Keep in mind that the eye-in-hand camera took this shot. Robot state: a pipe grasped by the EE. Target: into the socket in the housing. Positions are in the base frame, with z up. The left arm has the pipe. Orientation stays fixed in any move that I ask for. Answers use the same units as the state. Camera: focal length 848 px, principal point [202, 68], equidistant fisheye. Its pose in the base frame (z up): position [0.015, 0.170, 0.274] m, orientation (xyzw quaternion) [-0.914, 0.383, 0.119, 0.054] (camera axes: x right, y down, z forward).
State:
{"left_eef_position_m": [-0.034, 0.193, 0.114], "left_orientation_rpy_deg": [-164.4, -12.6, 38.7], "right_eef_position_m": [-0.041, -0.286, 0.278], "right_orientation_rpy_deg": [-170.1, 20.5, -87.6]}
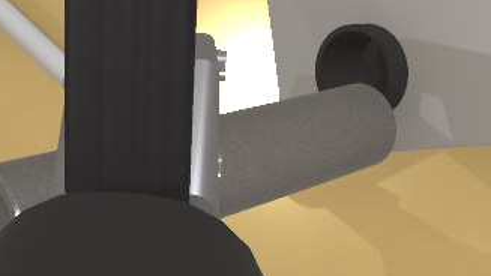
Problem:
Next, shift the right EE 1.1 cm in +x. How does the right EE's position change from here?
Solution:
[0.011, 0.000, 0.000]
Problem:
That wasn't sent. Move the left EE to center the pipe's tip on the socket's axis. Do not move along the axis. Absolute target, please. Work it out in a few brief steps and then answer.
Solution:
Now at [-0.034, 0.193, 0.114]
Move by [0.006, 0.012, -0.002]
x: -0.034 + 0.006 = -0.028
y: 0.193 + 0.012 = 0.205
z: 0.114 - 0.002 = 0.112
So: [-0.028, 0.205, 0.112]
